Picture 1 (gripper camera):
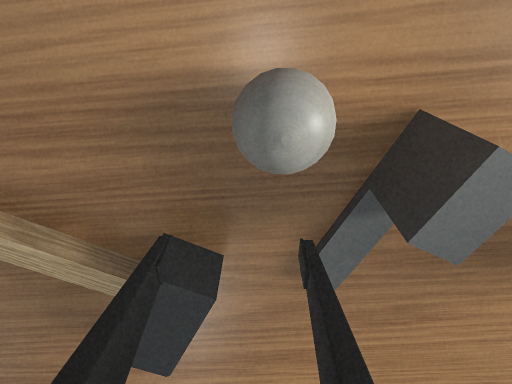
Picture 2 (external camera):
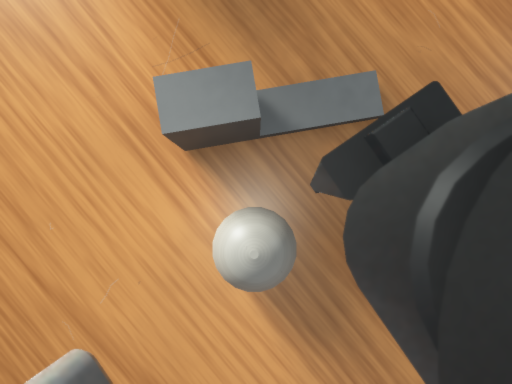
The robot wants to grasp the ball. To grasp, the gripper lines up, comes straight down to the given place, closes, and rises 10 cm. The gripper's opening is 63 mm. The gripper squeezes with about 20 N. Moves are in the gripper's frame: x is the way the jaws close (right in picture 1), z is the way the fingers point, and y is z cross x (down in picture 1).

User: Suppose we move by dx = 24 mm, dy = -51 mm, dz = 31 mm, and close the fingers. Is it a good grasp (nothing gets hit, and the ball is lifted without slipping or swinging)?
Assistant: Yes.
